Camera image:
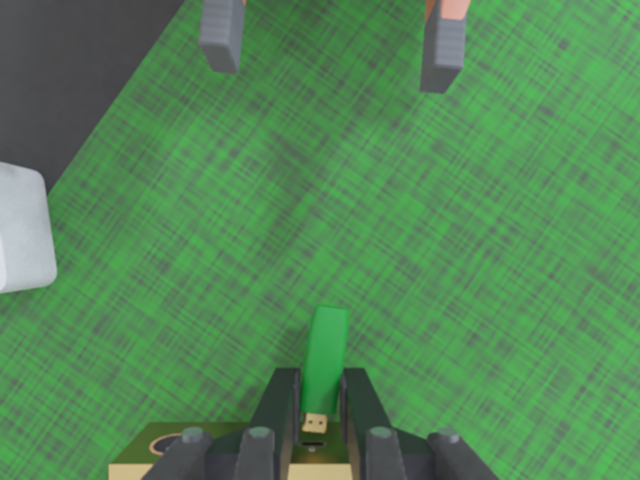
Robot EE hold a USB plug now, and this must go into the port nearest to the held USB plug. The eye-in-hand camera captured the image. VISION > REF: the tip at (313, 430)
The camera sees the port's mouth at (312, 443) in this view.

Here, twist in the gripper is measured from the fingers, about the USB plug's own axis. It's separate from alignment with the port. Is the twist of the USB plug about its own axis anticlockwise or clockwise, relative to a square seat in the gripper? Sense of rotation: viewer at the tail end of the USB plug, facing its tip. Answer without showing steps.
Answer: Anticlockwise

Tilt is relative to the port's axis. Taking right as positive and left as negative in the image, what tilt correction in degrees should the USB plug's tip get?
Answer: 9°

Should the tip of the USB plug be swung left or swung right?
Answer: It should be swung right.

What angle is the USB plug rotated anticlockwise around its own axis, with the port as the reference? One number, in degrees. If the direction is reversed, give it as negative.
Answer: +8

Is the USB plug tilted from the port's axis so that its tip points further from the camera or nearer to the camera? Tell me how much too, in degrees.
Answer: 3 deg nearer

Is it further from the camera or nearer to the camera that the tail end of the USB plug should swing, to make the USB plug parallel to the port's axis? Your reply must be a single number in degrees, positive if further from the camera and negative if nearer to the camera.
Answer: -3

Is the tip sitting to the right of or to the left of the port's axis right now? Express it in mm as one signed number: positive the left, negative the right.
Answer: -0.5

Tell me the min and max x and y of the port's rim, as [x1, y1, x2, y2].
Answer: [299, 441, 324, 445]

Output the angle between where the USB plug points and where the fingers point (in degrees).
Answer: 93

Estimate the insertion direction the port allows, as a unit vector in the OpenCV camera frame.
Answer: [0.00, 1.00, -0.01]

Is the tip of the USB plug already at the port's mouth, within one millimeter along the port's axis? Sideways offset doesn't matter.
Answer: No

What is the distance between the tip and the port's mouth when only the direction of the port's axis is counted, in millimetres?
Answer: 5.0

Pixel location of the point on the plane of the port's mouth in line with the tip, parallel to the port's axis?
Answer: (313, 445)
